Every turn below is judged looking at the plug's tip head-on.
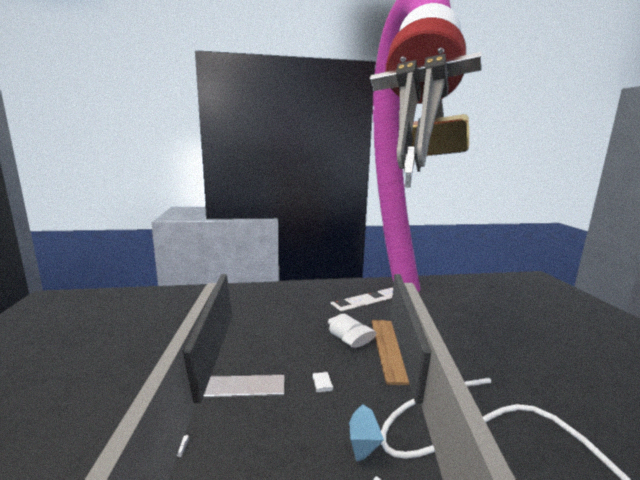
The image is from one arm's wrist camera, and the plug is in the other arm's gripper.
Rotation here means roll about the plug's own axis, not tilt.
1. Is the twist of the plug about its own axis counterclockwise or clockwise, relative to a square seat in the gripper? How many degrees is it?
11.2° clockwise
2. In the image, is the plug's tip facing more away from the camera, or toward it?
Toward
